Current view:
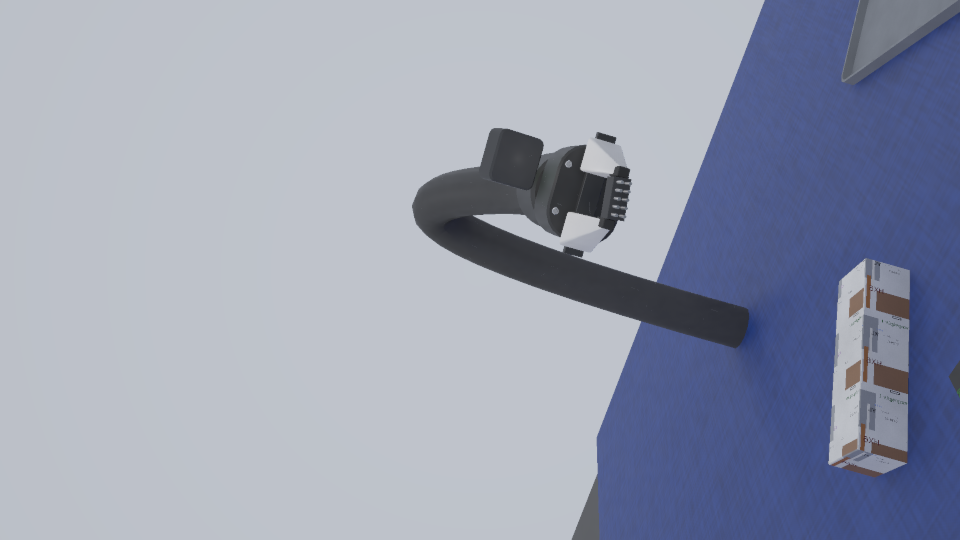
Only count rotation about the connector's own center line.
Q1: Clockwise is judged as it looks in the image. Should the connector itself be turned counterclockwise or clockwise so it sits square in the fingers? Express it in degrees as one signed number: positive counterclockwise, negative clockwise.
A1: -6.6

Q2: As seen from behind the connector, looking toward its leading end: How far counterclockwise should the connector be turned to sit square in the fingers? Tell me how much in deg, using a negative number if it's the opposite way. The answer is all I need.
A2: 6.6

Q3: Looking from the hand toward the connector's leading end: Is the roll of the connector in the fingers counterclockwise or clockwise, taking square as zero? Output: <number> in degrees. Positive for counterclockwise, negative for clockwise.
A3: -6.6
